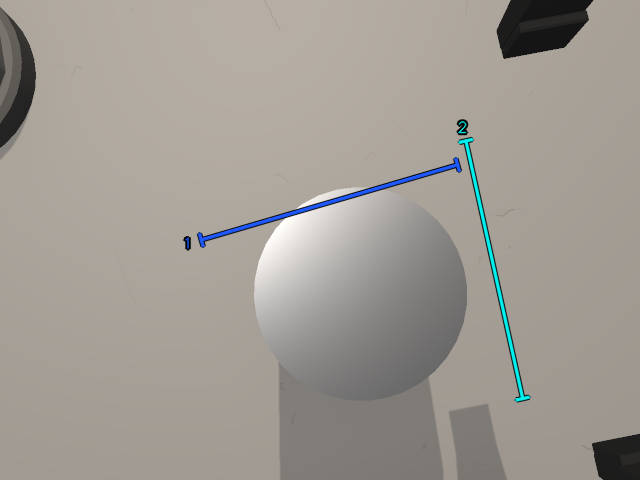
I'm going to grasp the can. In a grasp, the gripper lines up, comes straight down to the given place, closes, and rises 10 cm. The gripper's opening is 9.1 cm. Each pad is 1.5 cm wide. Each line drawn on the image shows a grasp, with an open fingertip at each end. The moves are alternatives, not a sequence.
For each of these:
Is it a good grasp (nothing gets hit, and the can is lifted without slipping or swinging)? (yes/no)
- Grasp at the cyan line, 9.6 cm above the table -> no
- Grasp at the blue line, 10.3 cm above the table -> no
